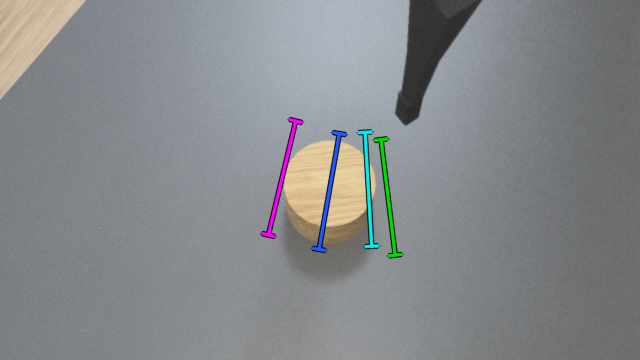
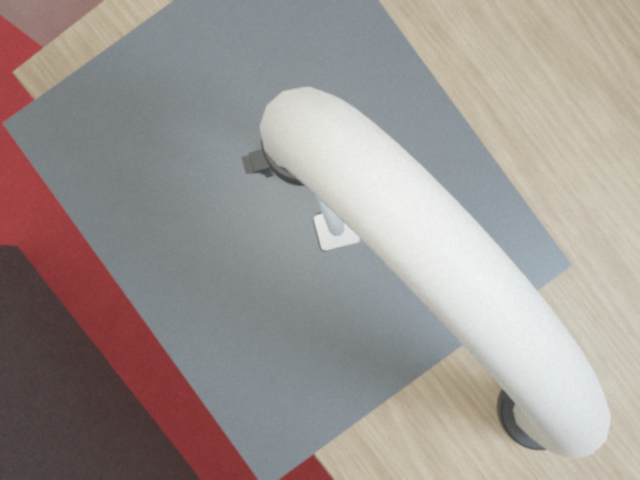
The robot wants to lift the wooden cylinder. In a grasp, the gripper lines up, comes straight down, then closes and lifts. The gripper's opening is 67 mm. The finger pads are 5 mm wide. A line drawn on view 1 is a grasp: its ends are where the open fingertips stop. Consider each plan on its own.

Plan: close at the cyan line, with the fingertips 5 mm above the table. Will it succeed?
No.

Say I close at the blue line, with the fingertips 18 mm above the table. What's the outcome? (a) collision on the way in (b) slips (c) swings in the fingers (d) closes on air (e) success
e
